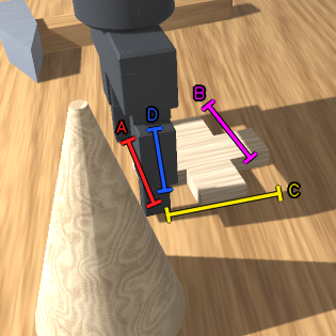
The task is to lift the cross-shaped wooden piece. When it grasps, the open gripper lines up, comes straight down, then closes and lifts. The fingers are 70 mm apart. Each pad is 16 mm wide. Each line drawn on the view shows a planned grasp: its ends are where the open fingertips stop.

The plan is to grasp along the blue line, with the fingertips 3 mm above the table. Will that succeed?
Yes.
